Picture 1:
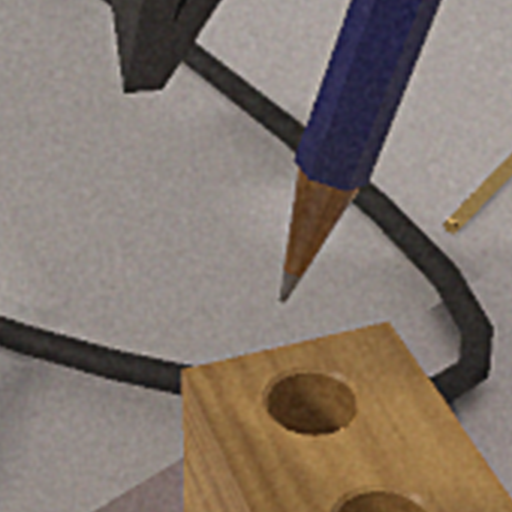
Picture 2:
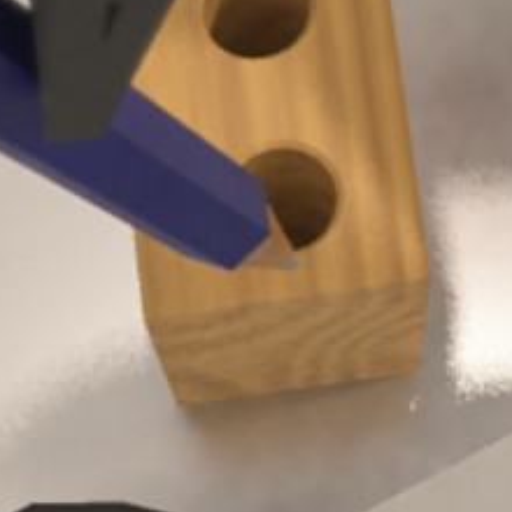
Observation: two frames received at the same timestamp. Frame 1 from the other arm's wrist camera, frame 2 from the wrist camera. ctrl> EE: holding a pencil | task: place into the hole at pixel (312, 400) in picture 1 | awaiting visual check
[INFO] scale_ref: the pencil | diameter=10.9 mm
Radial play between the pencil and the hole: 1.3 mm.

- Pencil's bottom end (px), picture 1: (282, 300)
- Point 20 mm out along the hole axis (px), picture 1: (322, 296)
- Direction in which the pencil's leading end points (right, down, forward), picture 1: [-0.21, 0.78, 0.59]
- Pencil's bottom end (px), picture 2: (294, 265)
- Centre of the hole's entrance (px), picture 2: (280, 198)
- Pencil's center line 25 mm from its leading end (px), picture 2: (211, 211)
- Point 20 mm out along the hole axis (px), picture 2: (273, 128)
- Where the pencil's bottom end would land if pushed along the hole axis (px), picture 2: (297, 293)
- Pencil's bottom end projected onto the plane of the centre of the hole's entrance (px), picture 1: (279, 348)
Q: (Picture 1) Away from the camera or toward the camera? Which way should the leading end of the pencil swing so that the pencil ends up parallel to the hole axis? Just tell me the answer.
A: Away
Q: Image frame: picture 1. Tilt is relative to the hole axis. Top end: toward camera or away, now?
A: away
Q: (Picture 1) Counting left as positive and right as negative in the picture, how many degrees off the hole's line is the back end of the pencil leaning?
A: -15°
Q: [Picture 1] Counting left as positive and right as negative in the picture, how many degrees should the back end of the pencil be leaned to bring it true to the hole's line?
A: 15°
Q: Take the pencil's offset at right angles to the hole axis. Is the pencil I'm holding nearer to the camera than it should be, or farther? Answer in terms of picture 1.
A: It's farther than it should be.
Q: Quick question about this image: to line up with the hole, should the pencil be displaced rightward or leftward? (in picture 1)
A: It should be displaced rightward.
